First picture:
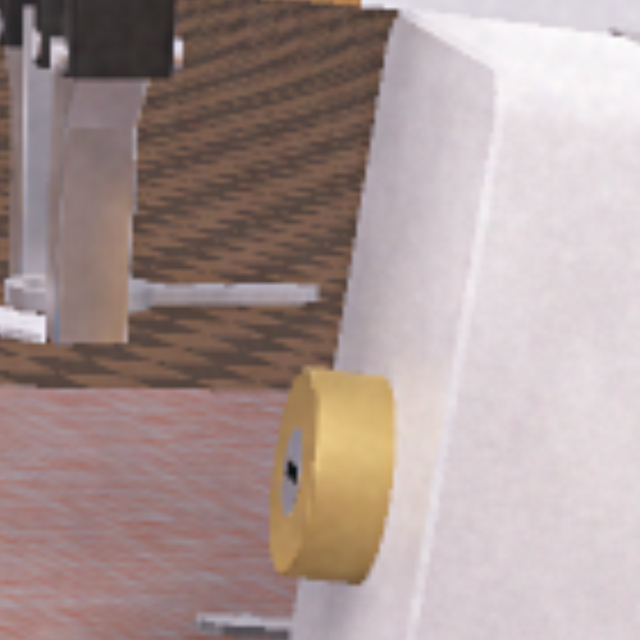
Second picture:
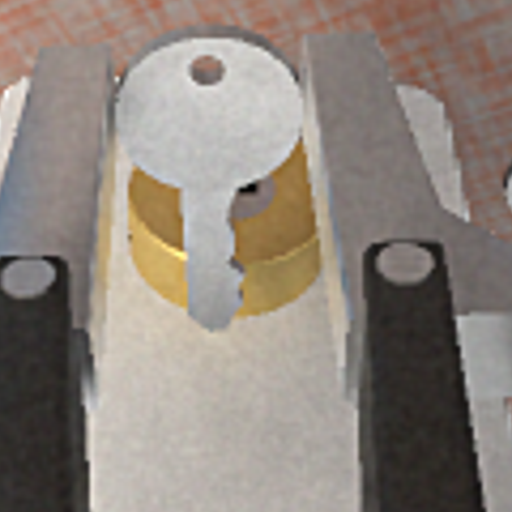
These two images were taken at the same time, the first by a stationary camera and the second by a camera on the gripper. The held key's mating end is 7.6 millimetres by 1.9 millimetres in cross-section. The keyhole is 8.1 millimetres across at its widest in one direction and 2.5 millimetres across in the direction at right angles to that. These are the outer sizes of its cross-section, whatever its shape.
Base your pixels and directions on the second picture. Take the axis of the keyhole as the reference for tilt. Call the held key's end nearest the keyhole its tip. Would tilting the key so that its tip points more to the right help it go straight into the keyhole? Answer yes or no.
no

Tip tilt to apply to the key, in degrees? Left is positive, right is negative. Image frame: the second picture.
+4°

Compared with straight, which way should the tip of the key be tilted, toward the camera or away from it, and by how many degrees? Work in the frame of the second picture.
Away from the camera, 6°

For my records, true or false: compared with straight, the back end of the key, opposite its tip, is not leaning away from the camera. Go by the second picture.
False

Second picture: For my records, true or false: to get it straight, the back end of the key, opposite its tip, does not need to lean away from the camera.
True

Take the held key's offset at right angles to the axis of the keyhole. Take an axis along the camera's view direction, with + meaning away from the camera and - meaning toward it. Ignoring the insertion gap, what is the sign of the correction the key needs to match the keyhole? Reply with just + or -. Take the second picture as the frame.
+

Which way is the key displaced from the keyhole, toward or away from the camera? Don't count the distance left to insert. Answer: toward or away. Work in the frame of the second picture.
toward

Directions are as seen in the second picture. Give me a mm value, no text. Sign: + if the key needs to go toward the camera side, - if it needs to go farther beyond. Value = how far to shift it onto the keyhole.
-28
